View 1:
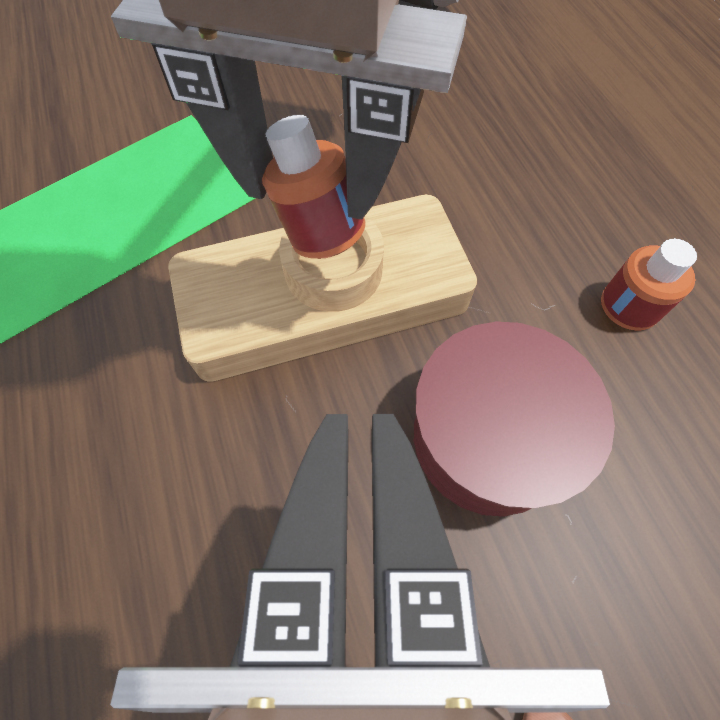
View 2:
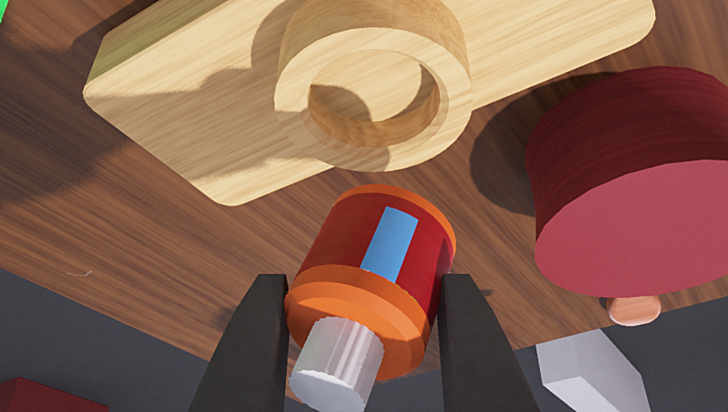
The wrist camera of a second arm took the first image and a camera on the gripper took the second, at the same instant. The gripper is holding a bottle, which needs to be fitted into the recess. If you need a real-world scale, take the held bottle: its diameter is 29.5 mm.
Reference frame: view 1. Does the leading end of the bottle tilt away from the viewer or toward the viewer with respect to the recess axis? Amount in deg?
Toward, 15 deg
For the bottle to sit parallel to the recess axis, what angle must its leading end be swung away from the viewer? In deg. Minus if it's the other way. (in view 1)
15
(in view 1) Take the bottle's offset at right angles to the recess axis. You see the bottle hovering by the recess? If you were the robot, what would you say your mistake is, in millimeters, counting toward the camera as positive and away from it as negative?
+14.4 mm
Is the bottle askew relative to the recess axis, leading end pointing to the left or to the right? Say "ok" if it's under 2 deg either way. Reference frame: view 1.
Right
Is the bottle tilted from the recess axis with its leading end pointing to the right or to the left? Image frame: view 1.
Right
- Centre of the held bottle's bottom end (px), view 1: [329, 236]
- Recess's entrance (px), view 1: [331, 246]
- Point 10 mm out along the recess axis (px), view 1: [330, 231]
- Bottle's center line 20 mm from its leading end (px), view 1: [312, 191]
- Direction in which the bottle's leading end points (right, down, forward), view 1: [0.27, 0.61, 0.75]
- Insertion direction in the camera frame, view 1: [0.00, 0.43, 0.90]
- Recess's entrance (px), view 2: [373, 108]
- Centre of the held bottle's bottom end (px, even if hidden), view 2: [394, 228]
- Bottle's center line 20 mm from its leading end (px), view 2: [366, 294]
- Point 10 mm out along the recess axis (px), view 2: [374, 140]
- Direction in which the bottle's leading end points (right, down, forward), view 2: [0.31, -0.66, 0.68]
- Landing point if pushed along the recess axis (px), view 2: [391, 147]
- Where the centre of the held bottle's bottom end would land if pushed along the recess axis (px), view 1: [333, 273]
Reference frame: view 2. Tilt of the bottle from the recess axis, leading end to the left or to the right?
Right
